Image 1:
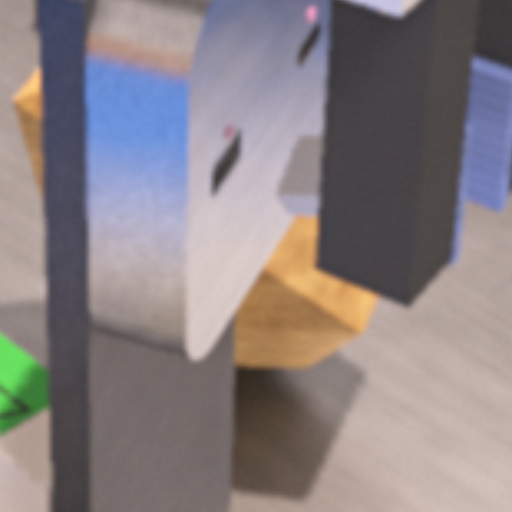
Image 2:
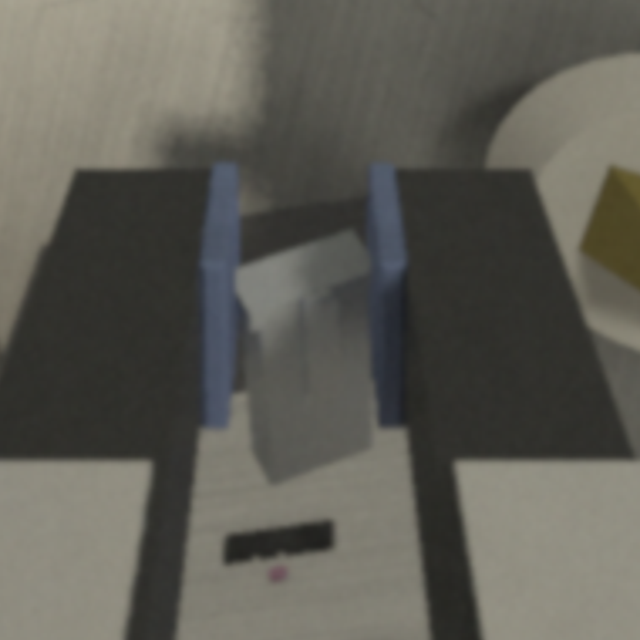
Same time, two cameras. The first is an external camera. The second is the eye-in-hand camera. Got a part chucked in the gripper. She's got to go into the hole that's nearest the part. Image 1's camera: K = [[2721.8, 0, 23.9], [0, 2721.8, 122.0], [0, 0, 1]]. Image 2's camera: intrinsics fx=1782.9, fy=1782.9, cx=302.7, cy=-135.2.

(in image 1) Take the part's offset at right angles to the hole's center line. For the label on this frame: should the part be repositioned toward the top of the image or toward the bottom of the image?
Bottom
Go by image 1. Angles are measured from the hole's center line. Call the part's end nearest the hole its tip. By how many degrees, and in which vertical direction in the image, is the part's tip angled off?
12° down
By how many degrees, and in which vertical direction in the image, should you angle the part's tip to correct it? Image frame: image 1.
12° up
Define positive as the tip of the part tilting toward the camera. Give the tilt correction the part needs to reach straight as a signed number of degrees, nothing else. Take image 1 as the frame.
18
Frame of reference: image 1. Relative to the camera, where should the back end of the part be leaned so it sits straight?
Away from the camera
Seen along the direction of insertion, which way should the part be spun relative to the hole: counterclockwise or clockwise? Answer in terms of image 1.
It should be spun clockwise.
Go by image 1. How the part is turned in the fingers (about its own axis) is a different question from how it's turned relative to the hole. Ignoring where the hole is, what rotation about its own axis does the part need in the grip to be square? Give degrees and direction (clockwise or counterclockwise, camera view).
24° clockwise
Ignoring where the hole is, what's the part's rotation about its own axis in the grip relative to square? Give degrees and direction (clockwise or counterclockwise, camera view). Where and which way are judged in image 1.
24° counterclockwise
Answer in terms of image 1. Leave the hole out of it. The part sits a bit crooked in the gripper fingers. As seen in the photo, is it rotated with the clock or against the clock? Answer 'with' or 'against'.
against
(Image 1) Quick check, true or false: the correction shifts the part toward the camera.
False
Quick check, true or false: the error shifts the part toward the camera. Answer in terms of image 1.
True
